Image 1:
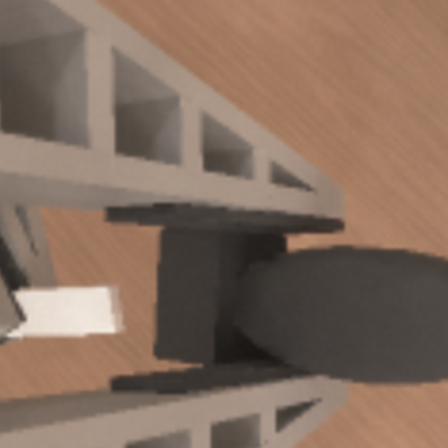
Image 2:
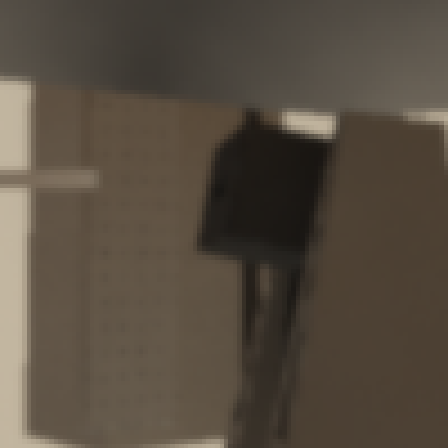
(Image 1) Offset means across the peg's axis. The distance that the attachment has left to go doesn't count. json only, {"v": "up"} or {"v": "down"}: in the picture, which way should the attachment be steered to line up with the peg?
{"v": "down"}
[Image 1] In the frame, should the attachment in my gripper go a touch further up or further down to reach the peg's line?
down
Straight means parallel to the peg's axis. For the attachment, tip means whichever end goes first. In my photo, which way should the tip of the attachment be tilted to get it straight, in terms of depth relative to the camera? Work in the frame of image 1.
Toward the camera
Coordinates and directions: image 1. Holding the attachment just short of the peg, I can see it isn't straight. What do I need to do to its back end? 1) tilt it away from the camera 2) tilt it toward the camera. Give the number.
1
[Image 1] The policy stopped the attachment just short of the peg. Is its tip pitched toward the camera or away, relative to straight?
Its tip is pitched away from the camera.
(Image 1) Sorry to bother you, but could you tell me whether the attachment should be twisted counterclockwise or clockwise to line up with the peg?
Counterclockwise
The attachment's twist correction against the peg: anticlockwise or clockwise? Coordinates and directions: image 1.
The twist correction is anticlockwise.
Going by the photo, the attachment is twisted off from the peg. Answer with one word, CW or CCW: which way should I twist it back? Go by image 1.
CCW
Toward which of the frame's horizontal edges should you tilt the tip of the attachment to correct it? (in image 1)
Toward the bottom edge
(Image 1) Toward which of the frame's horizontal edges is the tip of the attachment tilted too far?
Toward the top edge
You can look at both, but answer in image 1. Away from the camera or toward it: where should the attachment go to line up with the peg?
Away from it
